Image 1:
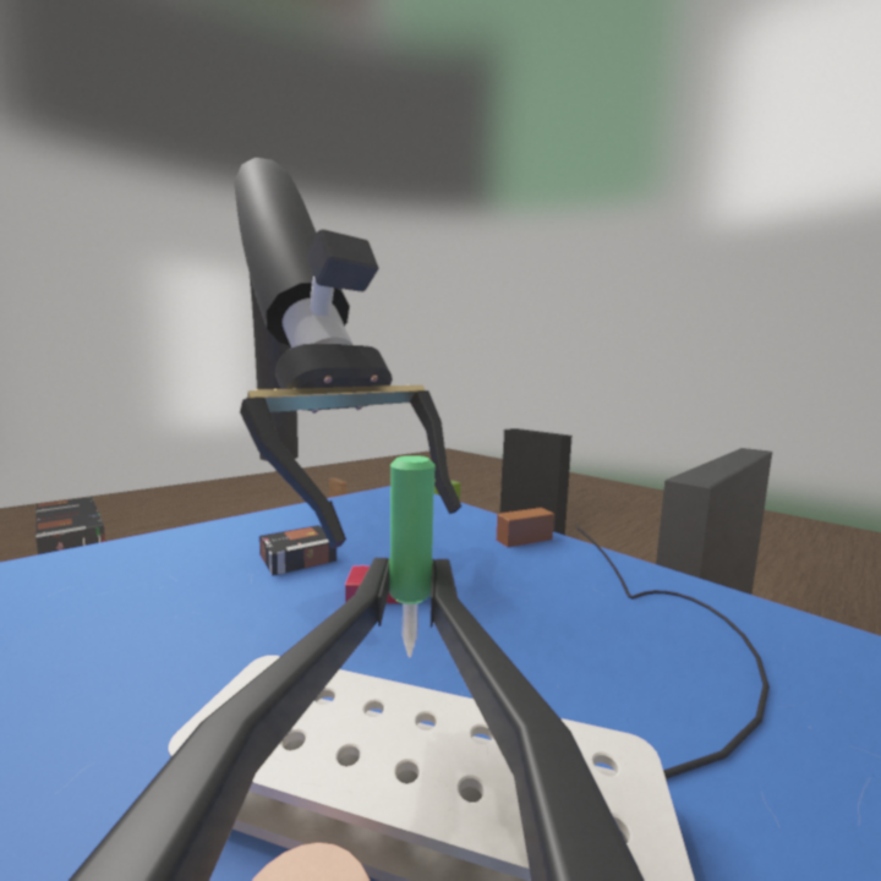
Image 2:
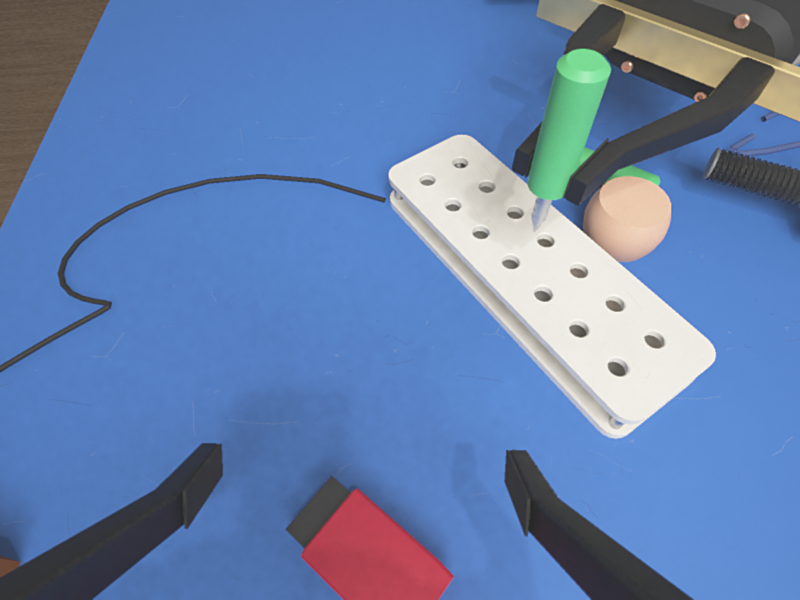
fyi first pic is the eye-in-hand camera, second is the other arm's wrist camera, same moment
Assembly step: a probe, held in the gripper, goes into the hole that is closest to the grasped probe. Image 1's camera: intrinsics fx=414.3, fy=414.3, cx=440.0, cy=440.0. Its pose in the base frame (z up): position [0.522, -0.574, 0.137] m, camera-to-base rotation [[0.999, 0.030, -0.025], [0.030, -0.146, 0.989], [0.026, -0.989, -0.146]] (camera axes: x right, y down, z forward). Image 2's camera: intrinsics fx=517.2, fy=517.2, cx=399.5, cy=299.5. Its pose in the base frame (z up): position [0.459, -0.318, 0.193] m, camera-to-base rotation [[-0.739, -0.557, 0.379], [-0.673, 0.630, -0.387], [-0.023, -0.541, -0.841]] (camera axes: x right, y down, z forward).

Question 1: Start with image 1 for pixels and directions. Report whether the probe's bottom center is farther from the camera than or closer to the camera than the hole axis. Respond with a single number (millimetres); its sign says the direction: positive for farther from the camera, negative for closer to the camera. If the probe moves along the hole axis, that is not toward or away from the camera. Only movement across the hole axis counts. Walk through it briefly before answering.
Image 1: bottom at (409, 656), hole at (426, 720)
Image 2: bottom at (534, 231), hole at (510, 261)
Let g be the gap along the axis, d the offset away from image 1's camera, and s the offset to the right in image 1
s ≈ -6.2 mm
In image 1 it looks 18.2 mm out along the axis: 0.74 g + 0.68 d + 0.02 s = 18.2
In image 2 it looks 12.9 mm out along the axis: 0.62 g - 0.74 d + 0.27 s = 12.9
Solving: g = 24.2 mm, d = 0.6 mm
=> 0.6

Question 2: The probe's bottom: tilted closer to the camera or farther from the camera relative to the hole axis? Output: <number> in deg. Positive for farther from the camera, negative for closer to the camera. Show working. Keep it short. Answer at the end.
If it were straight, the probe would be seen about 54° from end-on
It's seen about 54° from end-on
Its top leans 54 - 54 = 0°
=> 0

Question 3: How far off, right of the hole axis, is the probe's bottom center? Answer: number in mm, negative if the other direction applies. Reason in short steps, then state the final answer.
Bottom at (409, 656), hole at (426, 720)
Gap along the axis ≈ 24.3 mm
Pushed straight in, it lands at (408, 719)
Its miss has a component of 17.7 px left
Scale that way ≈ 2.83 px/mm
Offset = 17.7 / 2.83 = 6.3 mm
=> -6.3
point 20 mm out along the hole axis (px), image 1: (427, 669)
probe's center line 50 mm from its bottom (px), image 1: (411, 517)
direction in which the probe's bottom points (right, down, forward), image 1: [-0.03, 0.99, 0.15]
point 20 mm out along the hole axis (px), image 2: (519, 230)
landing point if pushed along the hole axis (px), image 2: (523, 269)

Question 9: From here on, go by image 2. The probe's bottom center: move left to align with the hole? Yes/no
yes
